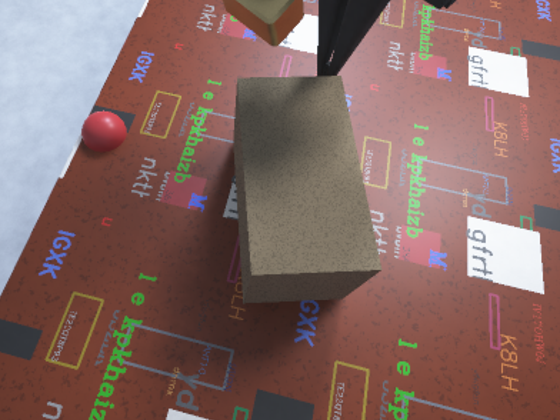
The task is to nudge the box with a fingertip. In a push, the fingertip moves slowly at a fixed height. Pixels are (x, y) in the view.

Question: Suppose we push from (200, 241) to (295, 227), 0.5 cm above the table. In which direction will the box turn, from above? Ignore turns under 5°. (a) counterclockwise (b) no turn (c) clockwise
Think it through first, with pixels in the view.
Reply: In the view, it goes mostly right.
The center of mass is at (291, 191). Projected to the push's height, it's at (284, 211).
The push's line passes below the center of mass.
Pushing right, below the center of mass, turns it counterclockwise.
Answer: a
